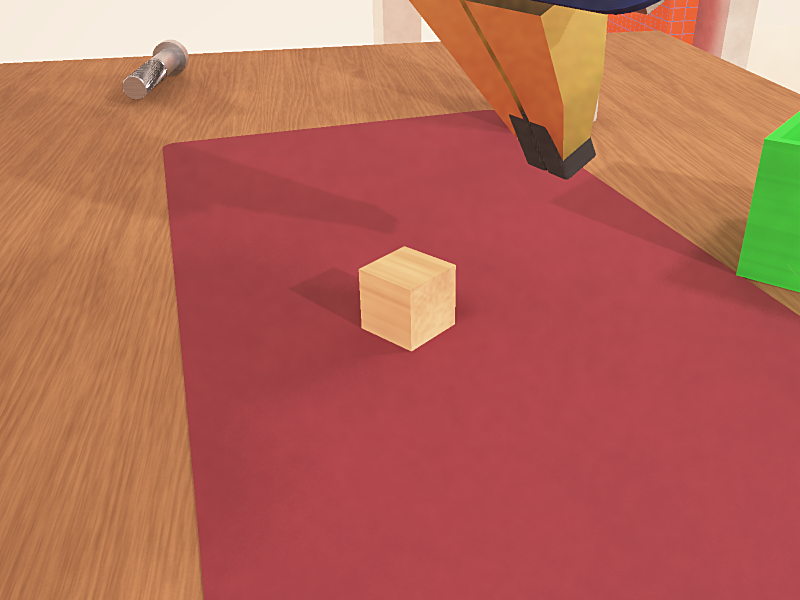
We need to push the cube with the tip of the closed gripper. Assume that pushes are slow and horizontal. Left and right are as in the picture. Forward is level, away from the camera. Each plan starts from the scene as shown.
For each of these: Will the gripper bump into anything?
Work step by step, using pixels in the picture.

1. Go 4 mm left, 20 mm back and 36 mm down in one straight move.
Path of the gripper's tip: (561, 159) to (552, 283)
Height above the table: 51 mm to 15 mm
Nothing is in the way.
Answer: No

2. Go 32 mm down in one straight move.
Path of the gripper's tip: (561, 159) to (554, 246)
Height above the table: 51 mm to 19 mm
Nothing is in the way.
Answer: No

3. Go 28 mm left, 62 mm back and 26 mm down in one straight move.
Path of the gripper's tip: (561, 159) to (492, 324)
Height above the table: 51 mm to 25 mm
Nothing is in the way.
Answer: No
